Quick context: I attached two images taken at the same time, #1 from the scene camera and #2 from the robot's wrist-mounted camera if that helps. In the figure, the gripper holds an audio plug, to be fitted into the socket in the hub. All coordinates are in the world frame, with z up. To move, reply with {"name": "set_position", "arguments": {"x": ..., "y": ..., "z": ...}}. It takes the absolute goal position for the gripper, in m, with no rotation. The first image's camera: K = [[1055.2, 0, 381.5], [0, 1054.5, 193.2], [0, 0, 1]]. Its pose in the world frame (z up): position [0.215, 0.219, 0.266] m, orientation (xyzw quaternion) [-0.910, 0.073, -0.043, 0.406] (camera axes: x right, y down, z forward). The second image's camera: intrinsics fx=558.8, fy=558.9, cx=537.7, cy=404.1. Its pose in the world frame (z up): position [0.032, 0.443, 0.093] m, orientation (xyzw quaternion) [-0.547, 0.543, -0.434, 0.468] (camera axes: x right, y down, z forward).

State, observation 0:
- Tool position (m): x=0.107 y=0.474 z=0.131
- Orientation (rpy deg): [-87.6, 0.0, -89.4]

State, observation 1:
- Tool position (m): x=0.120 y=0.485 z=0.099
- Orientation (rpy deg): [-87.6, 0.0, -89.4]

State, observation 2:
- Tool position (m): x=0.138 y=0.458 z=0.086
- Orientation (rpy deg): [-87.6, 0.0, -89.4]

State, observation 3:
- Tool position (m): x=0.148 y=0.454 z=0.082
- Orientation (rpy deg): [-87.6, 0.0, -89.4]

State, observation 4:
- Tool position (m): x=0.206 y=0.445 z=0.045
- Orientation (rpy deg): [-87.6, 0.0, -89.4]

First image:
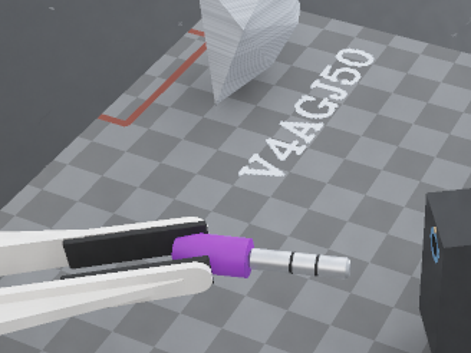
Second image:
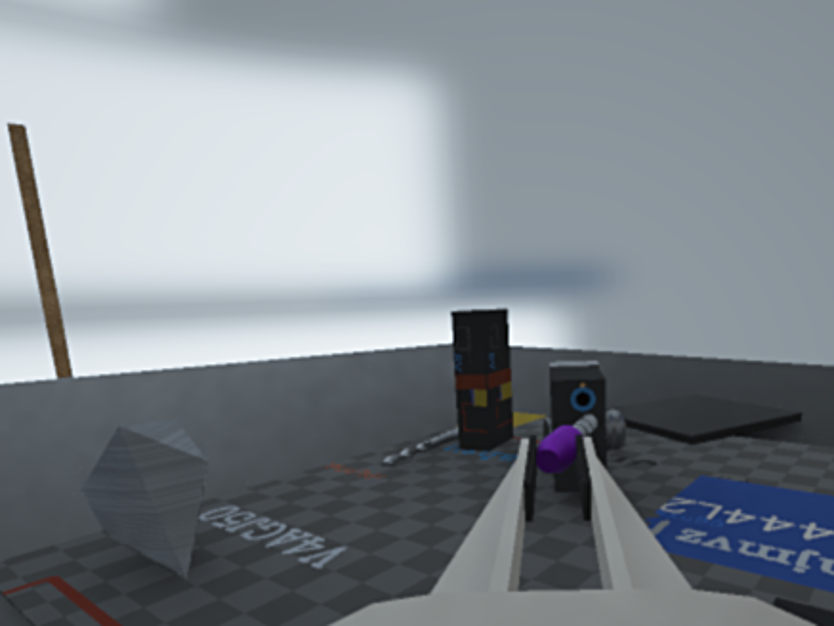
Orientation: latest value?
[-87.6, 0.0, -89.4]

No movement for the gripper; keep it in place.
{"name": "set_position", "arguments": {"x": 0.206, "y": 0.445, "z": 0.045}}

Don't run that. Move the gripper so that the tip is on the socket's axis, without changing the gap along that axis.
{"name": "set_position", "arguments": {"x": 0.206, "y": 0.446, "z": 0.050}}

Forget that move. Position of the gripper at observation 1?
x=0.120 y=0.485 z=0.099
